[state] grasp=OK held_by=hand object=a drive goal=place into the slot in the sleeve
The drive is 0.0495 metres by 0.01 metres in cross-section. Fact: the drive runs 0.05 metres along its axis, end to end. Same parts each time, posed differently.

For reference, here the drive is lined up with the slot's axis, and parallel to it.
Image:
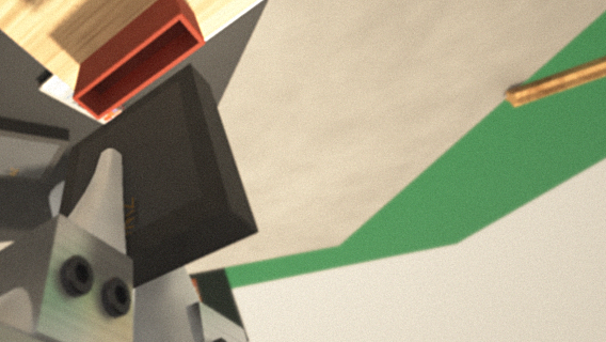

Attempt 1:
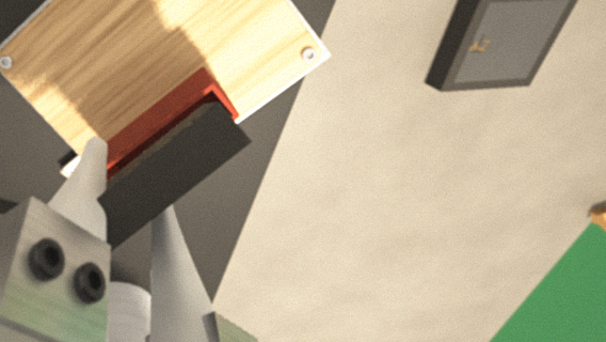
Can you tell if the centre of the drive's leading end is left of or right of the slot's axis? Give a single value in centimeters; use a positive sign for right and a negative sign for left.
-0.35

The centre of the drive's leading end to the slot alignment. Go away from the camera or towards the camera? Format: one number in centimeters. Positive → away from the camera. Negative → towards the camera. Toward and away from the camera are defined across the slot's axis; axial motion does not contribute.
-0.15
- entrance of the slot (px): (164, 145)

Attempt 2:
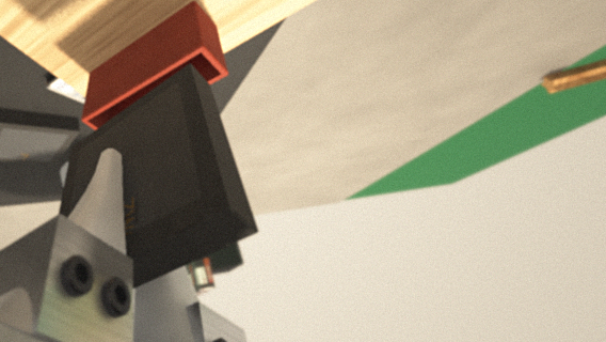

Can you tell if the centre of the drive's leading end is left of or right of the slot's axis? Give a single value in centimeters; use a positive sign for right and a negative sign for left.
-0.43

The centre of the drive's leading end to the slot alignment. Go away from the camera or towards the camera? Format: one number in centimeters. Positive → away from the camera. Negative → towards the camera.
0.49
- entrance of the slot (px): (149, 99)

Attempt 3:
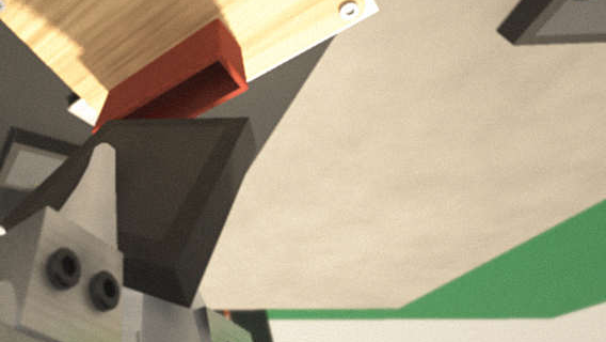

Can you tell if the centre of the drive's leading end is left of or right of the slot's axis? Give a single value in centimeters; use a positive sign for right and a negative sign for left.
0.45

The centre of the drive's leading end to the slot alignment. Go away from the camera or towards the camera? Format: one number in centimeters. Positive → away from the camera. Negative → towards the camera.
-0.06
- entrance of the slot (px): (162, 112)

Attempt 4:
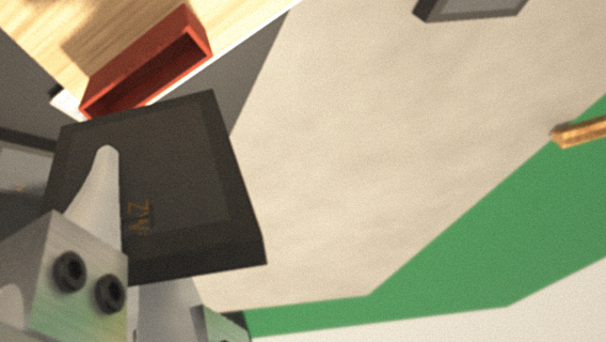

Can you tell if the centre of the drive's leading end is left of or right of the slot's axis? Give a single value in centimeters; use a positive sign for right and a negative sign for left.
0.01

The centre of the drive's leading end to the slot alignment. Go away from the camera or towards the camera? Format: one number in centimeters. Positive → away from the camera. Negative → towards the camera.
0.01
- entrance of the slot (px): (141, 84)

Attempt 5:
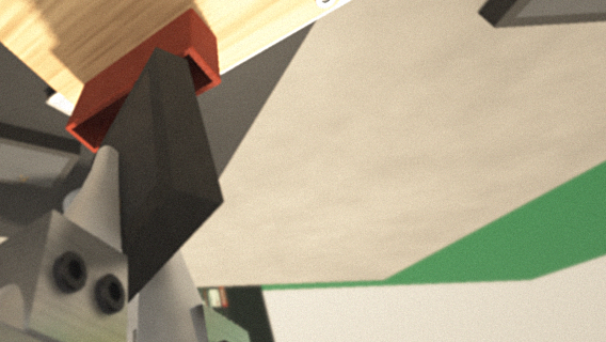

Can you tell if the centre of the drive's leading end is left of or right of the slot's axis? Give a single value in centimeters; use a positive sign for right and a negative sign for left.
0.00

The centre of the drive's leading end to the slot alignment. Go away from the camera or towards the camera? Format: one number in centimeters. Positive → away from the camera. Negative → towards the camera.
-0.01
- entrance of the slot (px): (135, 107)
